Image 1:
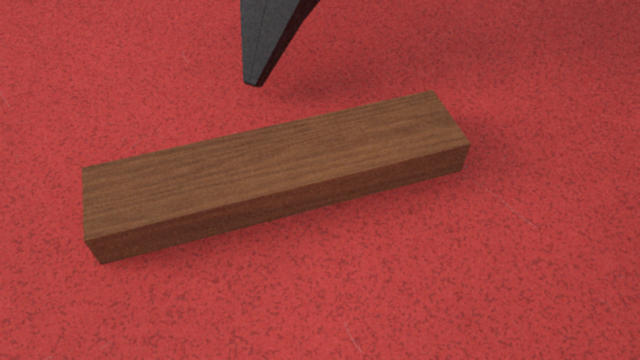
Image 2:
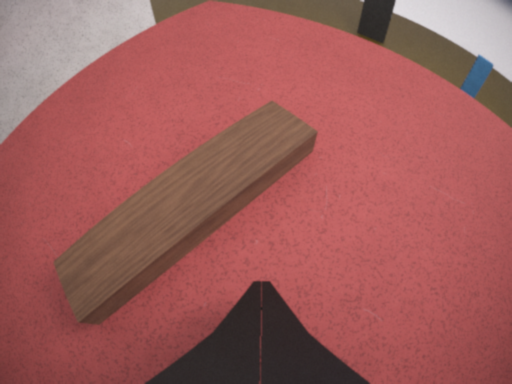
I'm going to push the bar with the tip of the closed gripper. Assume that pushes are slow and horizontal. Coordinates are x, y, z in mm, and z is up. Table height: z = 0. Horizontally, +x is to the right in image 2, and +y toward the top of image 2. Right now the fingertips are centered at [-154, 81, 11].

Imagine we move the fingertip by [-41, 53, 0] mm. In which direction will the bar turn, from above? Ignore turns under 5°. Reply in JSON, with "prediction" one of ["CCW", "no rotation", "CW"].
{"prediction": "CCW"}

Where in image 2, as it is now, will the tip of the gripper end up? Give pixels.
[188, 191]
